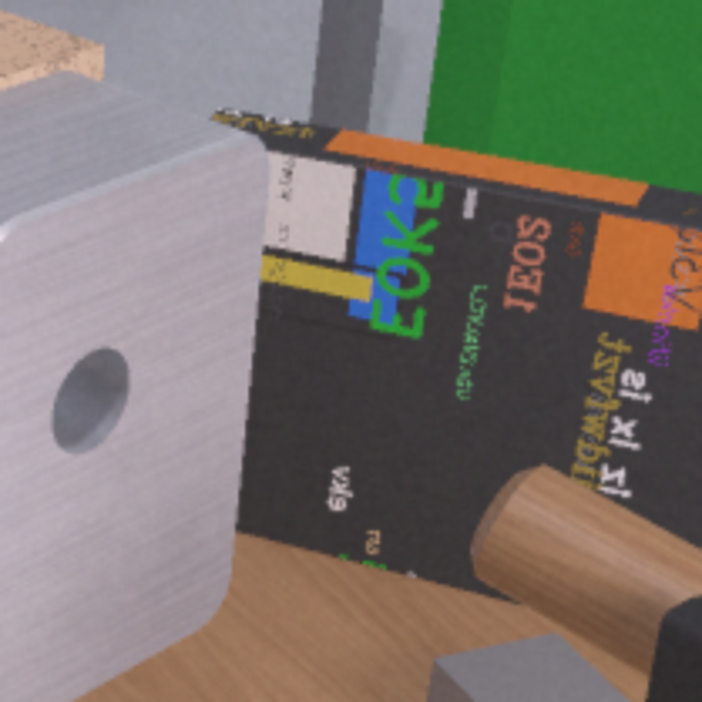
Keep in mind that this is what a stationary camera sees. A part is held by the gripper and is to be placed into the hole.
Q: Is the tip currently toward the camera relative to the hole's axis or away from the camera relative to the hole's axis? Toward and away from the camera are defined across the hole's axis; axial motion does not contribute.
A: Toward
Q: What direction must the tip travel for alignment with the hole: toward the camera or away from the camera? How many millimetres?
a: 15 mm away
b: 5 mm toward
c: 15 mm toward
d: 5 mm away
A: d
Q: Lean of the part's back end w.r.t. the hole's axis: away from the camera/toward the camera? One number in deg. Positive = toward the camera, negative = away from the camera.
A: -12.4
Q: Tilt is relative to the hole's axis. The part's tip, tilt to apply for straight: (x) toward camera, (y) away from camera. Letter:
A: y
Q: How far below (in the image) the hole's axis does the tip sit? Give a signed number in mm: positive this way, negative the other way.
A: -8
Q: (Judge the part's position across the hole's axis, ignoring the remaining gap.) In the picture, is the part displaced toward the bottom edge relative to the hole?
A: No
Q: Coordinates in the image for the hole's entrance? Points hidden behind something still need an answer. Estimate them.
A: x=91, y=401
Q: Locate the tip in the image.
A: x=497, y=514
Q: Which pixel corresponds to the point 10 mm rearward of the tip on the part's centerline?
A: x=579, y=560
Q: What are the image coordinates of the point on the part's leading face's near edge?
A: x=487, y=509
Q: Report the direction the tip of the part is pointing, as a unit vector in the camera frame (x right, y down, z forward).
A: [-0.76, -0.51, 0.41]
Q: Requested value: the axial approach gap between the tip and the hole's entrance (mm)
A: 59
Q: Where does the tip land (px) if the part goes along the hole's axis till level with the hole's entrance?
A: x=97, y=333
